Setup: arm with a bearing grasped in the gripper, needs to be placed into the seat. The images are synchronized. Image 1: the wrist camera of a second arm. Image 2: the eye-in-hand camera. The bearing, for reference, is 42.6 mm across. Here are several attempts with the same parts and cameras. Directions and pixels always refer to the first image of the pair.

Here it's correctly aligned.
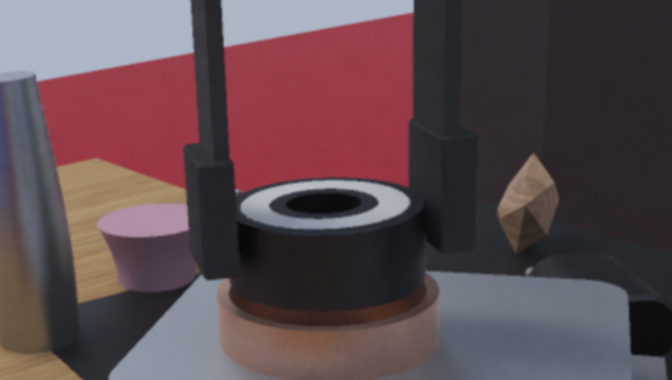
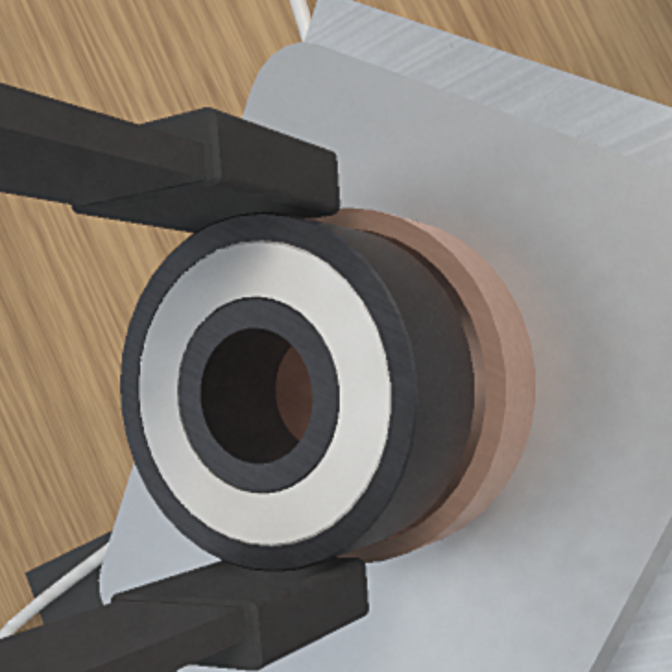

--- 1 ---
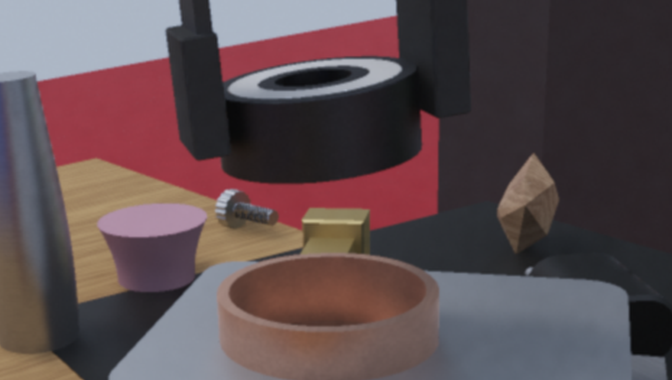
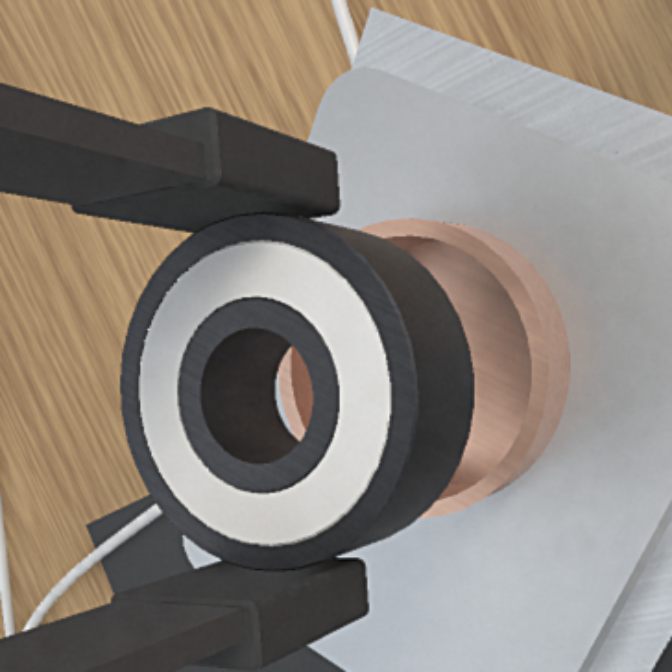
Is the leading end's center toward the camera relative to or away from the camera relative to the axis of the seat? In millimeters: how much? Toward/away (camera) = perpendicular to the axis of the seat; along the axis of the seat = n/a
3 mm away
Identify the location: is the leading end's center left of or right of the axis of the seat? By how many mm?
1 mm left
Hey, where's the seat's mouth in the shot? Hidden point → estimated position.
(325, 288)
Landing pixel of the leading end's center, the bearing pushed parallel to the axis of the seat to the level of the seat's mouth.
(322, 284)

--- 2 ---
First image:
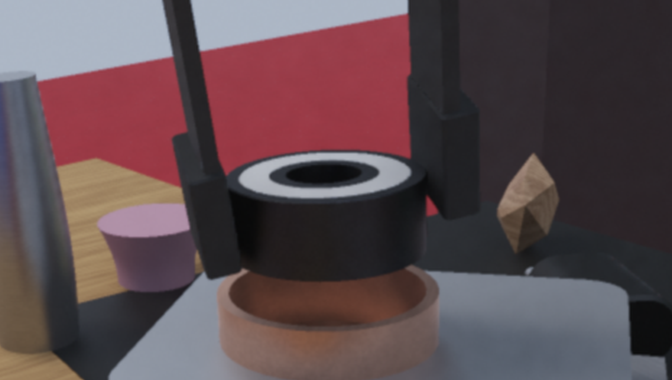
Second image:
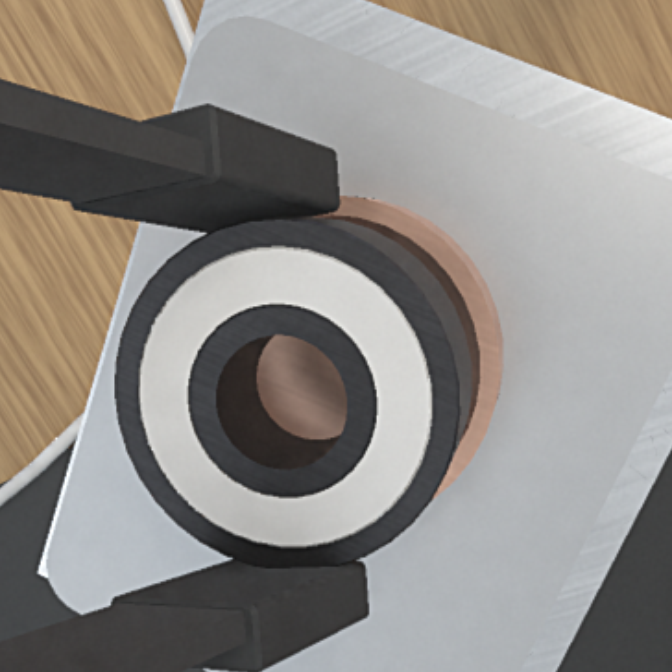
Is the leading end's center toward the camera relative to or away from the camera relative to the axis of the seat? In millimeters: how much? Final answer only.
0 mm
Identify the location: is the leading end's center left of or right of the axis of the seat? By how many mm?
0 mm
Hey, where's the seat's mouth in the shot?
(325, 288)
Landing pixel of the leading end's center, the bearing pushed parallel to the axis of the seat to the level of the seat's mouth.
(325, 288)
